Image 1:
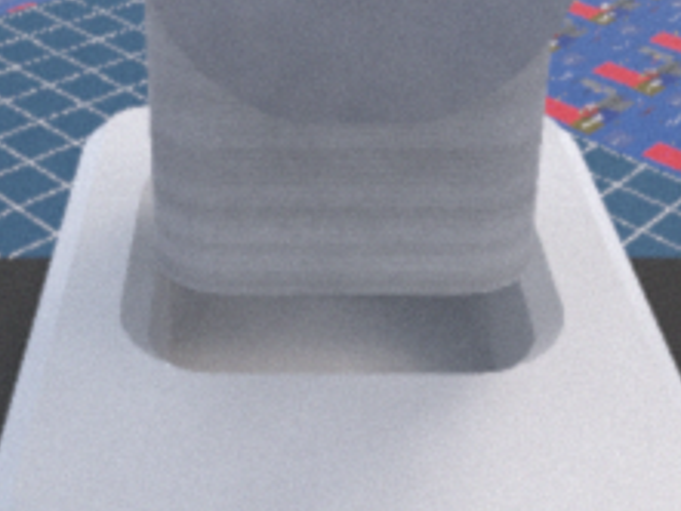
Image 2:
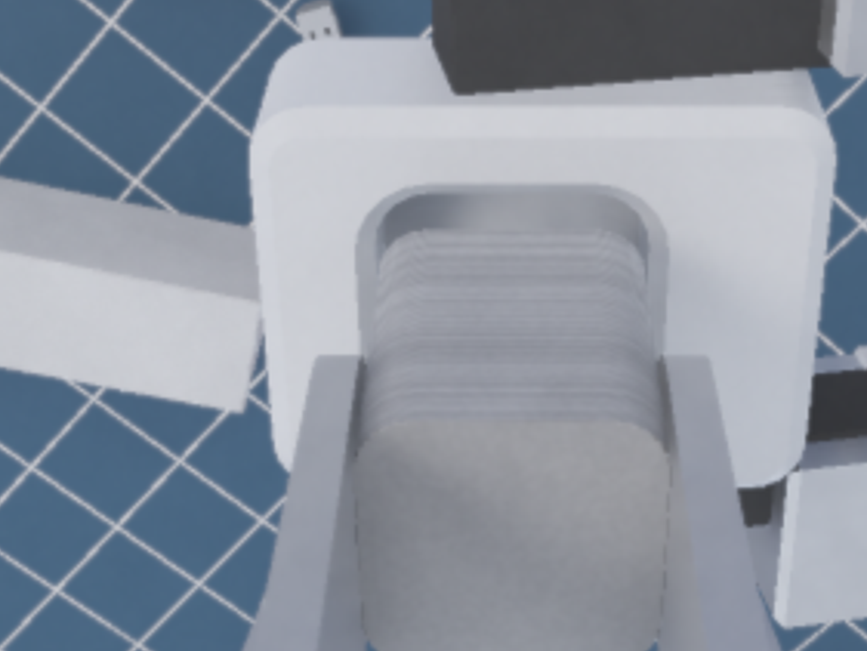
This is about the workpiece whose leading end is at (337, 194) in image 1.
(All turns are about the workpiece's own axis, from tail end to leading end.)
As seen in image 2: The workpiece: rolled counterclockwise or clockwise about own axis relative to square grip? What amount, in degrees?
0.0°
